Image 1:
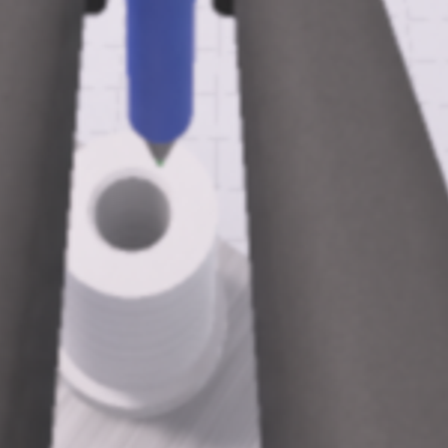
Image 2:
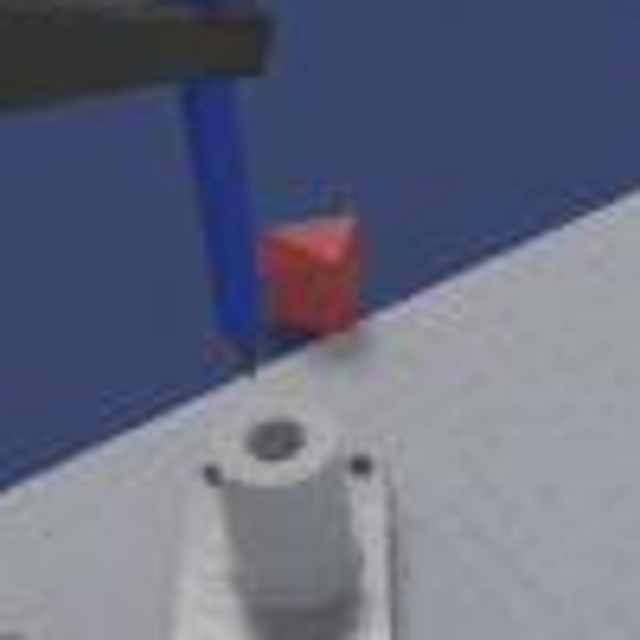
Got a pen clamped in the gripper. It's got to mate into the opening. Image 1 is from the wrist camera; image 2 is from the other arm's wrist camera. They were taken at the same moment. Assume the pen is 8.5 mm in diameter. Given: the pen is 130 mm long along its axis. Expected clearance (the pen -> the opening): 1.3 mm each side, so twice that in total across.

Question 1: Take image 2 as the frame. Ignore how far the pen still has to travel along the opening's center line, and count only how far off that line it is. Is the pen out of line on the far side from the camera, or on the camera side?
On the camera side, 5.5 mm.
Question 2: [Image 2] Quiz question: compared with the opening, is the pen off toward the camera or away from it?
Toward it
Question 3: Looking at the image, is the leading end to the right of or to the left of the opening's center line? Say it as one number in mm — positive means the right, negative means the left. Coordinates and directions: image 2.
-2.4
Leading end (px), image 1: (160, 164)
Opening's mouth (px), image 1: (132, 210)
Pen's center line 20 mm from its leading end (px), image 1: (160, 76)
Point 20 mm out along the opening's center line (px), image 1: (131, 131)
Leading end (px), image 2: (252, 380)
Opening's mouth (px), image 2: (275, 437)
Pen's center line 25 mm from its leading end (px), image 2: (234, 267)
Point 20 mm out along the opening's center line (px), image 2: (262, 356)
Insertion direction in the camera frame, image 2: [0.03, 0.74, 0.67]
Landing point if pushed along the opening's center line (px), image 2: (265, 460)
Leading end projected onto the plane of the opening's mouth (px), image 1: (159, 242)
